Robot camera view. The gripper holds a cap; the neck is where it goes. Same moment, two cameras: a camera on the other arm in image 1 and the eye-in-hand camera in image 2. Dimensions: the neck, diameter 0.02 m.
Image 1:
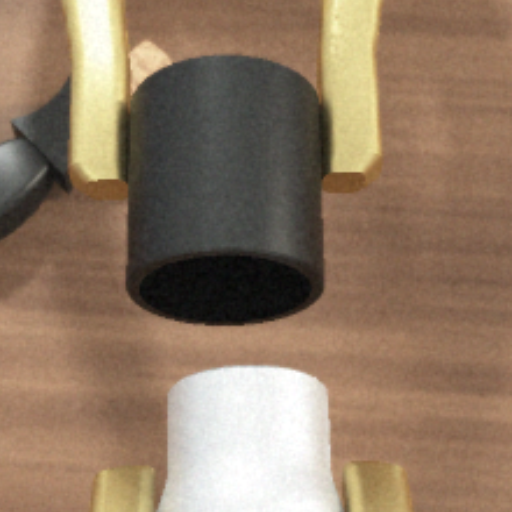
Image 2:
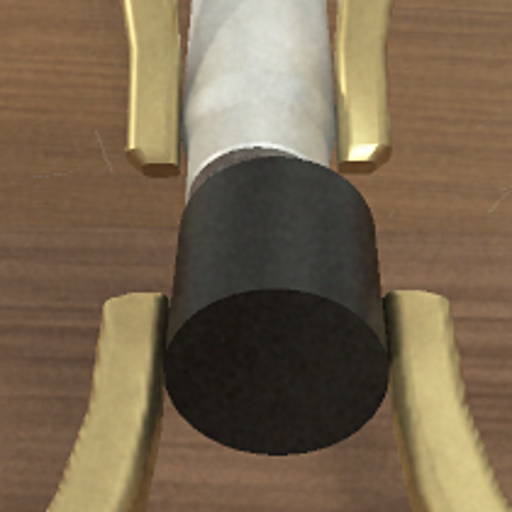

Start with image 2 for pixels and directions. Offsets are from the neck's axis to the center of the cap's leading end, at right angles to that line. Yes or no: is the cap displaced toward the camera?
Yes
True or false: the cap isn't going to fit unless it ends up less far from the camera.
False
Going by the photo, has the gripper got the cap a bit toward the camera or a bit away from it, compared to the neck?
A bit toward the camera, 4 mm.
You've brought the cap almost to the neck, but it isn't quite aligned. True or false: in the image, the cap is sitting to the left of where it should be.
False
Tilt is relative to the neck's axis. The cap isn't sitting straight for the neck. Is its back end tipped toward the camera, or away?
Toward
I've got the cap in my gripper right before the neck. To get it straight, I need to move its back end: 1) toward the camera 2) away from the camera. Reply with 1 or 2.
2
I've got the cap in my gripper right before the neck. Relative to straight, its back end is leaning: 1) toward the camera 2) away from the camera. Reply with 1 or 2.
1
